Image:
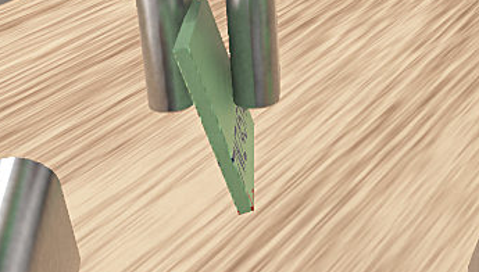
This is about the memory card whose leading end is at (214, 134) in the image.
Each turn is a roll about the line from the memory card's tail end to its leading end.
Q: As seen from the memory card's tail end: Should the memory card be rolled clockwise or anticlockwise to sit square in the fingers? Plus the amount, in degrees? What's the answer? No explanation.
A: anticlockwise, 16 deg
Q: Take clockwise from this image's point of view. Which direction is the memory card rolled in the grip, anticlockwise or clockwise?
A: anticlockwise
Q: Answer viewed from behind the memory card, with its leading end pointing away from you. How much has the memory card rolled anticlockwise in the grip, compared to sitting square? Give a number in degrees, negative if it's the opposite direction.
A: -16
